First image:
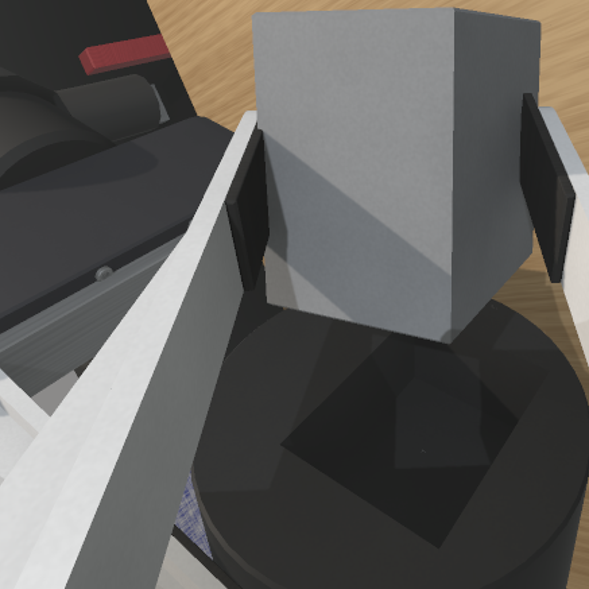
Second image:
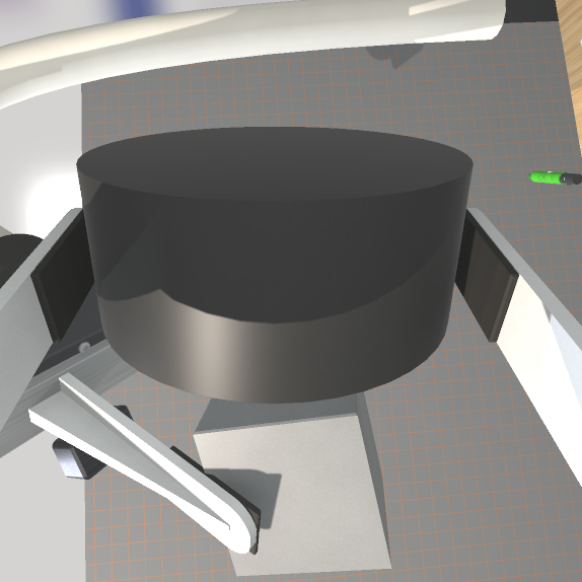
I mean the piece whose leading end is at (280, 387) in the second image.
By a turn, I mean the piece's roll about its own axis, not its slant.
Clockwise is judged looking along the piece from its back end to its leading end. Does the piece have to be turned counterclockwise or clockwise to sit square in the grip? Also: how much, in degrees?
27.7 deg counterclockwise
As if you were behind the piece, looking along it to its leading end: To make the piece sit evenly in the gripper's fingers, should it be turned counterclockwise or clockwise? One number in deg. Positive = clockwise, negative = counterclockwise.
-27.7
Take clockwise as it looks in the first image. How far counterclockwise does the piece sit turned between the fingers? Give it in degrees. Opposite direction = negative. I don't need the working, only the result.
-27.7
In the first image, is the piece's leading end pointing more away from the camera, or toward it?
Away
